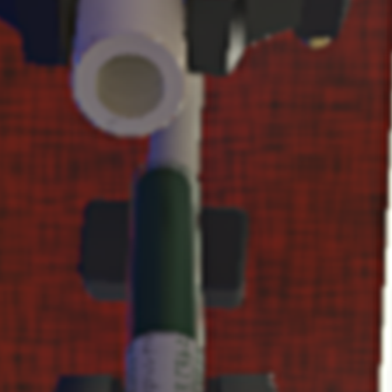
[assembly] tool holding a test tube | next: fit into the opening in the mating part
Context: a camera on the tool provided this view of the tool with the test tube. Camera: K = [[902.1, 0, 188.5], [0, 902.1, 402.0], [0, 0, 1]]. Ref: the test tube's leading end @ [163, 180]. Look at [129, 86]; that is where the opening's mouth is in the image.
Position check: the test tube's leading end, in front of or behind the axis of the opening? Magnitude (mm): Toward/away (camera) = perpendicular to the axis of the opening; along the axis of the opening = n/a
Behind, 1.7 mm
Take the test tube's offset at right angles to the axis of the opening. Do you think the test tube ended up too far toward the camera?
No
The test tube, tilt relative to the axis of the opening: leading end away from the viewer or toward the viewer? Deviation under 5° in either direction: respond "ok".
Toward
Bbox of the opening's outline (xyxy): [94, 53, 165, 118]
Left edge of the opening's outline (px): [94, 86]
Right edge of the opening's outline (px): [165, 87]
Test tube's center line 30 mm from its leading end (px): [164, 373]
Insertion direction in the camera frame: [-0.03, -0.76, 0.65]
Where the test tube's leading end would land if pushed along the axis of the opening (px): [162, 97]
